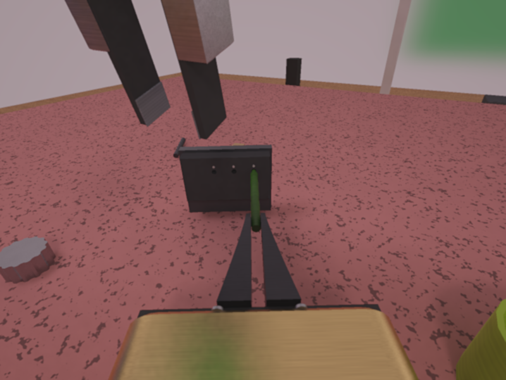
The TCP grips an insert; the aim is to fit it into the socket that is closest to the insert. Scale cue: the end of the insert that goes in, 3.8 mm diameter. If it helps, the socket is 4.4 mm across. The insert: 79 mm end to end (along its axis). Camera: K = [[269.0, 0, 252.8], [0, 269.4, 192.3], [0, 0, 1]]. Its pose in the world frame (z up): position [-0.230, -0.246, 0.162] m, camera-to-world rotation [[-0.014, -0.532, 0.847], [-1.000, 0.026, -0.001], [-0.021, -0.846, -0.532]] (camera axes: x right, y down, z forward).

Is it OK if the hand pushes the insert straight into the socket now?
Yes. It's lined up and straight, so guide it straight in.
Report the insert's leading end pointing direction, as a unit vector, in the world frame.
[1.00, 0.00, 0.00]
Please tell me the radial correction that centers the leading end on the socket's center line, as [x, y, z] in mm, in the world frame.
[0.0, 0.1, 0.2]
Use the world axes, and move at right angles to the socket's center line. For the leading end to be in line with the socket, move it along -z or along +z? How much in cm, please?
+z, 0.02 cm
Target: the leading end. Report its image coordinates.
(253, 171)
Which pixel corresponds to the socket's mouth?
(253, 171)
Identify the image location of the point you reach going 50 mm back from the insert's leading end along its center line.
(255, 203)
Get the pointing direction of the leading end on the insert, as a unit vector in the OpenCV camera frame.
[-0.02, -0.53, 0.85]
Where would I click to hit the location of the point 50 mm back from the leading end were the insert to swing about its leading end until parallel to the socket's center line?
(255, 203)
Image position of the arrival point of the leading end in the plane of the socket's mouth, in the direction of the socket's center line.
(253, 171)
